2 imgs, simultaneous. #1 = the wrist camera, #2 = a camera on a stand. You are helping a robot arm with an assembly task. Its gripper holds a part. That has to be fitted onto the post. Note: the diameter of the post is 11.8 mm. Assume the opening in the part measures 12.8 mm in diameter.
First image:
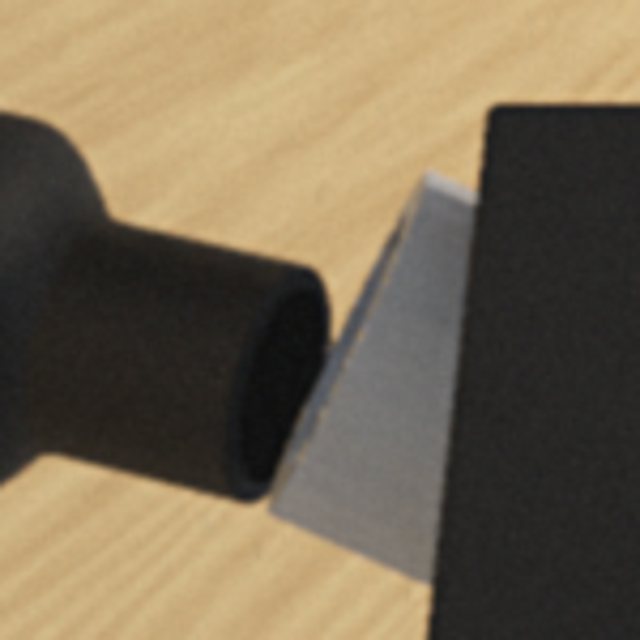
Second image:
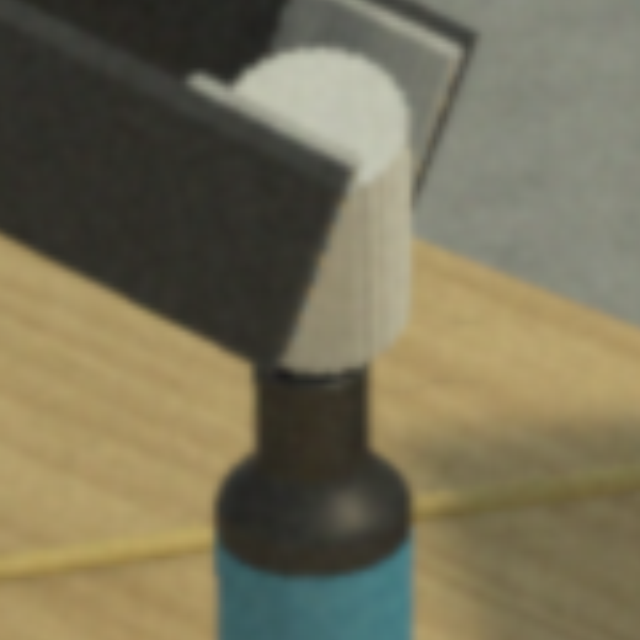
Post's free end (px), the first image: (283, 385)
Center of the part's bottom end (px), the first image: (347, 339)
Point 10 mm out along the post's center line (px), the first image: (474, 432)
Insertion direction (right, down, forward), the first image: [-0.95, -0.17, 0.27]
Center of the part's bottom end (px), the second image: (322, 300)
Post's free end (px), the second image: (311, 357)
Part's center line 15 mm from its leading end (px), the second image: (319, 210)
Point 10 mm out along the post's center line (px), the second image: (310, 268)
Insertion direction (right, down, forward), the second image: [0.00, 0.89, 0.46]
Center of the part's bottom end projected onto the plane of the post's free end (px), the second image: (322, 335)
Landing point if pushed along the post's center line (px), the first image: (271, 320)
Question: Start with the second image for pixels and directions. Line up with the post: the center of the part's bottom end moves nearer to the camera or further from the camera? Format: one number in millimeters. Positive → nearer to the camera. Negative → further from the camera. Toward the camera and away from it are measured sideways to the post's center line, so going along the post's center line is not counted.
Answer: 4
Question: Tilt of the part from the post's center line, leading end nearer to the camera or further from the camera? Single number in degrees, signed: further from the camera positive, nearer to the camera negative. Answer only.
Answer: 26
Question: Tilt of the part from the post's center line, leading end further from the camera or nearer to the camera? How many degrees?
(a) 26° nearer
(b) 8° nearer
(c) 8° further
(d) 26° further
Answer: d
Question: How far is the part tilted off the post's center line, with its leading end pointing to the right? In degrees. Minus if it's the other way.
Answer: 1
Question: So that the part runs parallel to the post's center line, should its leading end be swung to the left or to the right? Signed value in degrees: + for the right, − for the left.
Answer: -1
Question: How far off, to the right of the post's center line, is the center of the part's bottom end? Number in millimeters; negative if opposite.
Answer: 1
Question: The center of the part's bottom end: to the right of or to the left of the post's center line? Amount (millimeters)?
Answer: 1 mm right
